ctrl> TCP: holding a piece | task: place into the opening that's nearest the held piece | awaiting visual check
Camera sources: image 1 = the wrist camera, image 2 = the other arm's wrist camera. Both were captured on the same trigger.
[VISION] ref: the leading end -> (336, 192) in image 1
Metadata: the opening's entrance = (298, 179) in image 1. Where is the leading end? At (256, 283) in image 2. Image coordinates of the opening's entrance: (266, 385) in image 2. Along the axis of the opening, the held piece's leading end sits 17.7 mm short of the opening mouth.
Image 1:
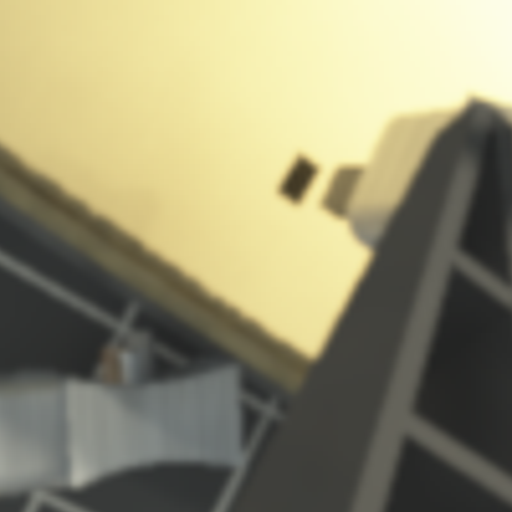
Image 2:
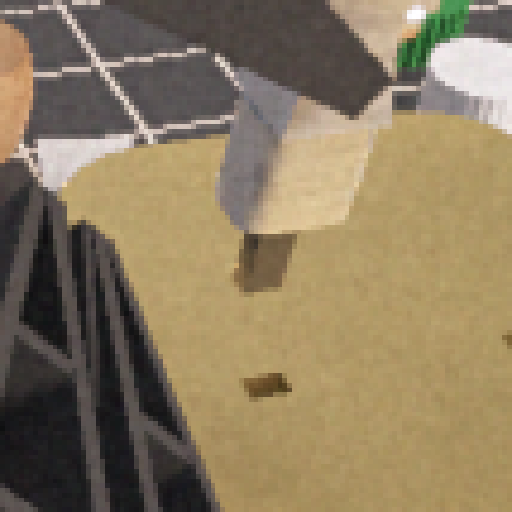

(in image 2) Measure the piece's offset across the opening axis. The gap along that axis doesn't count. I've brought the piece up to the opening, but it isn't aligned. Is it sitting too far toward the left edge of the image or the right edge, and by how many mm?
The left edge, 3.9 mm
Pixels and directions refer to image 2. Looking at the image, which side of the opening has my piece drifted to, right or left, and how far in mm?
Left, 3.9 mm
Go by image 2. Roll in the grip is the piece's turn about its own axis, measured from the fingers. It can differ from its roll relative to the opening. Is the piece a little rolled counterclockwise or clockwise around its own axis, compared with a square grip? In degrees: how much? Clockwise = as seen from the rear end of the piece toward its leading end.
Hard to tell from this view: somewhere between 13° clockwise and 16° counterclockwise. A closer look or another angle would help.
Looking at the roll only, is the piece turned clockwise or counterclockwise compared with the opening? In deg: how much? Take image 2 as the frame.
Can't tell exactly from this view: probably between 0° and 28° counterclockwise. A closer look or another angle would help.
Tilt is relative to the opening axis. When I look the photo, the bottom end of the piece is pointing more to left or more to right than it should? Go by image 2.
left
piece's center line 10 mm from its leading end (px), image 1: (383, 189)
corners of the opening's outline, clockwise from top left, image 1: (299, 150), (322, 168), (298, 209), (274, 191)
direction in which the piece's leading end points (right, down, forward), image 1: [-0.61, 0.01, 0.79]
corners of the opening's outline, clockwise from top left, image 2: (239, 379), (281, 372), (293, 392), (250, 400)
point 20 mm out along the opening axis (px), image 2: (288, 275)
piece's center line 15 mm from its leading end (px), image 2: (283, 194)
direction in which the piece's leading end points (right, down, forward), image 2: [-0.12, 0.73, 0.67]
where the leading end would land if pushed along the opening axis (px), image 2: (238, 380)
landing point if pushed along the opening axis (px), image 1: (274, 193)
